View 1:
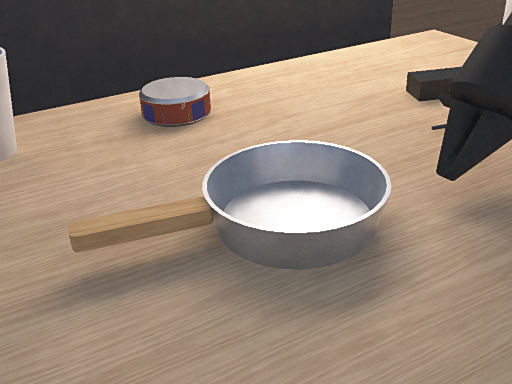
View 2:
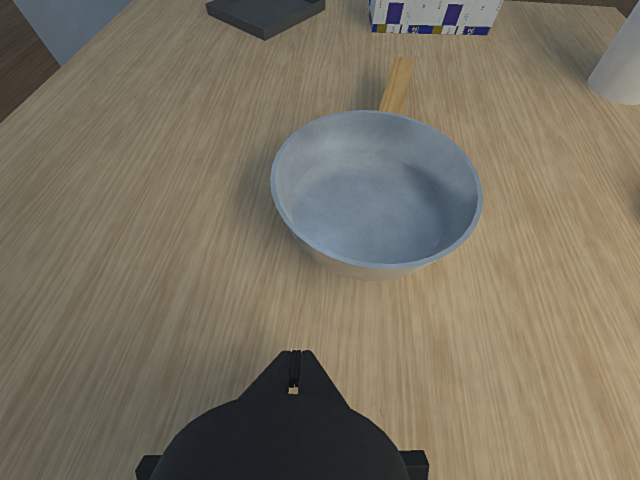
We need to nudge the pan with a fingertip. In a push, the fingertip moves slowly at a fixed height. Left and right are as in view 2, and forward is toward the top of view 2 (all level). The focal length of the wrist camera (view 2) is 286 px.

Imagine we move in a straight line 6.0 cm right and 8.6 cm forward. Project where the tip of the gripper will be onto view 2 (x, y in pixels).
(385, 227)

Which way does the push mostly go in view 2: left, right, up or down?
up

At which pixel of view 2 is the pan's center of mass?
(370, 191)

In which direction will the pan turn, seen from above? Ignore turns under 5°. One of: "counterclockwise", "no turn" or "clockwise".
counterclockwise

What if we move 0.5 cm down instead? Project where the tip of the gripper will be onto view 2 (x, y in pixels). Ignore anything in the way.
(297, 356)

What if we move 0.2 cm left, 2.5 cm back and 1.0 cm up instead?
(288, 406)
